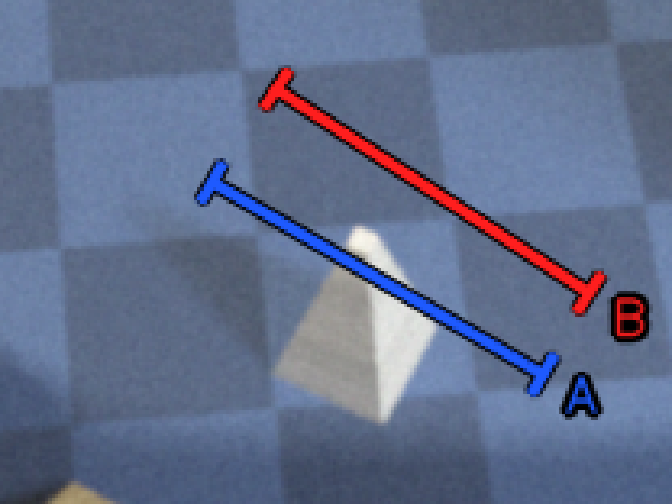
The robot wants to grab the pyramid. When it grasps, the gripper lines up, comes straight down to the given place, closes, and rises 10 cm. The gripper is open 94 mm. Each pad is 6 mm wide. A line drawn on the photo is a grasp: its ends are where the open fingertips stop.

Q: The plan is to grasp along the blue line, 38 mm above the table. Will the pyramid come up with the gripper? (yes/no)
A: yes
